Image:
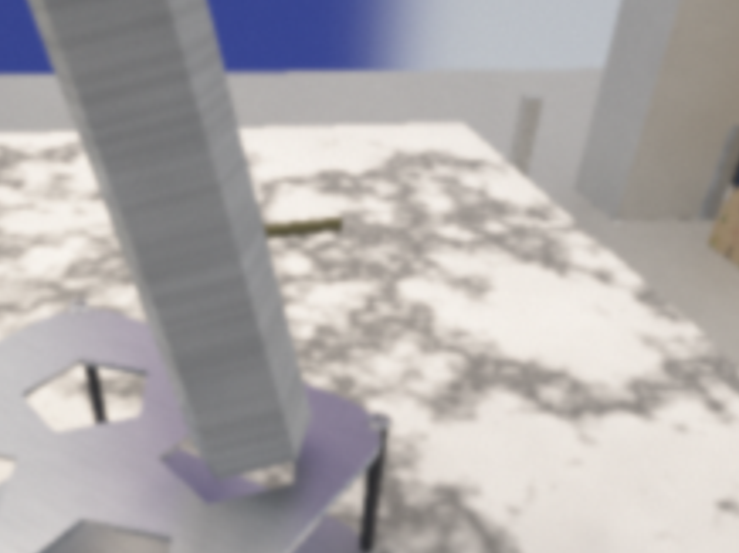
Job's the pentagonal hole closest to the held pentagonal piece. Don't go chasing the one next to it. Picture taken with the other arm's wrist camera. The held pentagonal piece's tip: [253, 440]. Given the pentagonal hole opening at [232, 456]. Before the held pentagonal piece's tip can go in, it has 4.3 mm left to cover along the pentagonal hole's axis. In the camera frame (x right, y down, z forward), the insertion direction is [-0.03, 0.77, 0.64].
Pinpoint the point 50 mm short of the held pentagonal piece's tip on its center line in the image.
[195, 254]

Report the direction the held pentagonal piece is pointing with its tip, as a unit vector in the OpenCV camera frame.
[0.21, 0.79, 0.57]

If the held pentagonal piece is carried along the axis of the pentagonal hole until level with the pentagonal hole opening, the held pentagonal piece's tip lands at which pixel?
[254, 453]

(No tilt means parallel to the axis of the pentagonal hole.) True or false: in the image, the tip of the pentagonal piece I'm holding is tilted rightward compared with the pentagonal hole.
True

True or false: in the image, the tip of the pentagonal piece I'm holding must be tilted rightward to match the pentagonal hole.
False

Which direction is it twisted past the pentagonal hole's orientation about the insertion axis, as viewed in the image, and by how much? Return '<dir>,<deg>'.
clockwise,14

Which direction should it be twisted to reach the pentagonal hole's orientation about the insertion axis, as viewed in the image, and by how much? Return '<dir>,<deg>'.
counterclockwise,14
